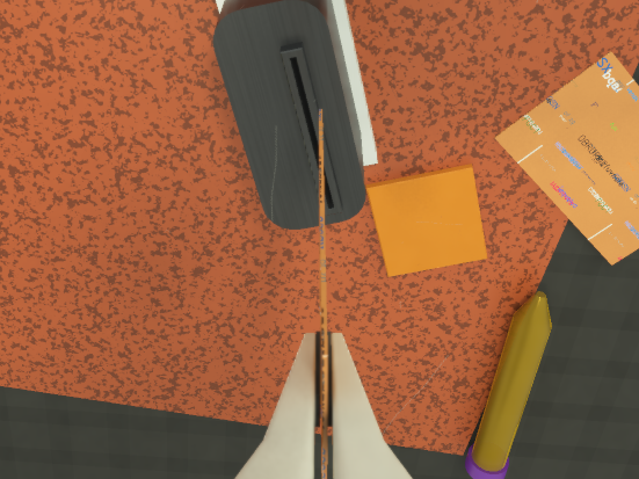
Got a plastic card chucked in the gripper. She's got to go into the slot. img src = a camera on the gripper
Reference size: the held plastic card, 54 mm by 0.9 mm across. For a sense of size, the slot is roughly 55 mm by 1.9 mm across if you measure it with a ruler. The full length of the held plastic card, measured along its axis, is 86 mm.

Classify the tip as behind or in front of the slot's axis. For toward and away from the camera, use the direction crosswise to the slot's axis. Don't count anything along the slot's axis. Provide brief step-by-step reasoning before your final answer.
Tip at (320, 198), slot at (313, 137)
Gap along the axis ≈ 42.4 mm
Pushed straight in, it lands at (321, 125)
Its miss has a component of 11.8 px toward the viewer
Scale that way ≈ 2.82 px/mm
Offset = 11.8 / 2.82 = 4.2 mm
Final answer: in front
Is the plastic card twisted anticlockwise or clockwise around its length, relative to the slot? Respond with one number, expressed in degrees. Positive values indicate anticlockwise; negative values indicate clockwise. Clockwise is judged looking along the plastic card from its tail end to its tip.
-12
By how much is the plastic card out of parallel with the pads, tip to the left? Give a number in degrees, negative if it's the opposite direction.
1
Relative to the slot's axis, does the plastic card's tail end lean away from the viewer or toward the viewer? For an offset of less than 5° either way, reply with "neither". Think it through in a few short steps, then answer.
If it were straight, the plastic card would be seen about 32° from end-on
It's seen about 34° from end-on
Its tail end leans 34 - 32 = 2° away from the viewer, so its tip points toward the viewer
Final answer: neither
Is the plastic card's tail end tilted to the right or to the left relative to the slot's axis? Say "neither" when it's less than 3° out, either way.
neither
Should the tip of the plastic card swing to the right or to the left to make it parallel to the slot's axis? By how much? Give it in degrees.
right, 1°
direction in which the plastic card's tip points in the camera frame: [-0.01, -0.54, 0.84]
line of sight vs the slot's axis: 28°
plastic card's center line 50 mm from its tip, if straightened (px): (319, 322)
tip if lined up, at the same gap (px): (310, 211)
